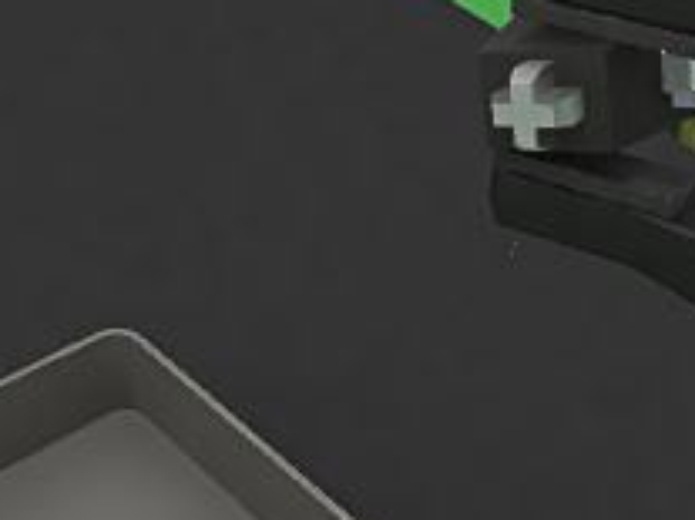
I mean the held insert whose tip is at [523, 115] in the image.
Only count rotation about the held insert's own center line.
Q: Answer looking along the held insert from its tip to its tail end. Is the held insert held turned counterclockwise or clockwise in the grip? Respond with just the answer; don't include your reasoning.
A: Counterclockwise
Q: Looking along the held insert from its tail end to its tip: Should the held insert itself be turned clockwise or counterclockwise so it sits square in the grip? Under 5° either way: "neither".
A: Counterclockwise
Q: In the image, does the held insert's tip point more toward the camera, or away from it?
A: Toward
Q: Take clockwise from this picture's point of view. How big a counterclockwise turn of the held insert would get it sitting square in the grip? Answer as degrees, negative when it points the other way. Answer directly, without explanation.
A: -13.7
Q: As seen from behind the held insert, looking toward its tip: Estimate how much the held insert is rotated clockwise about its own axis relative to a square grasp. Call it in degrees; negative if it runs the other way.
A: 13.7
